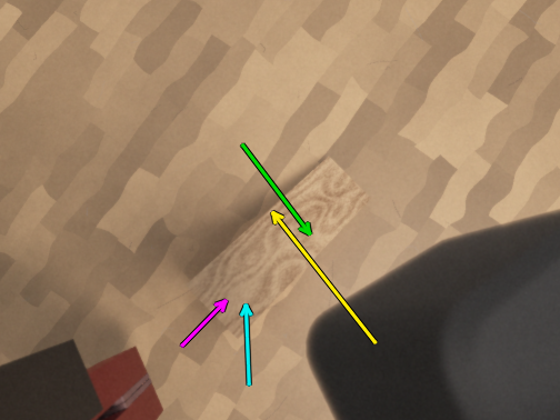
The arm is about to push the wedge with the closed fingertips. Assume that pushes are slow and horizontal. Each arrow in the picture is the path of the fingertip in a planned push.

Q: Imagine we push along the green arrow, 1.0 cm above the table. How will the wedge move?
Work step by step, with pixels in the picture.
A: The push goes from (242, 145) to (309, 233).
In the picture, it goes mostly down.
The center of mass is at (267, 258).
The push's line passes right of the center of mass.
Pushing down, right of the center of mass, turns it clockwise.
Answer: It slides, and turns clockwise by about 45° (seen from above).
